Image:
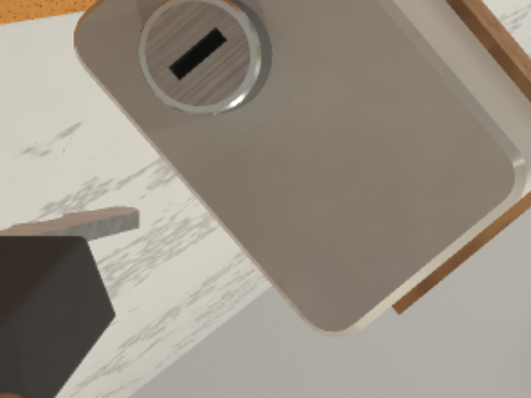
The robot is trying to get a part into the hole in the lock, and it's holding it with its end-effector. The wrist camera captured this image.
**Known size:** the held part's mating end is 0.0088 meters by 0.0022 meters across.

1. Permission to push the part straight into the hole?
No. Tilt the part's rear end 2° toward the bottom of the picture, pivoting on its tip. Roll it 39° anticlockwise, as seen from its rear end. Move the part 19.9 mm toward the top of the picture and 8.9 mm toward the viewer. Then guide it straight in.
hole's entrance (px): (197, 53)
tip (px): (123, 215)
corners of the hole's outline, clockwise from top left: (168, 67), (215, 26), (227, 40), (179, 81)
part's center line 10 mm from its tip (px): (62, 229)
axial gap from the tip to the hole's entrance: 8.4 mm
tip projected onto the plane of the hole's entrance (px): (164, 202)
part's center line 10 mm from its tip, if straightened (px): (65, 232)
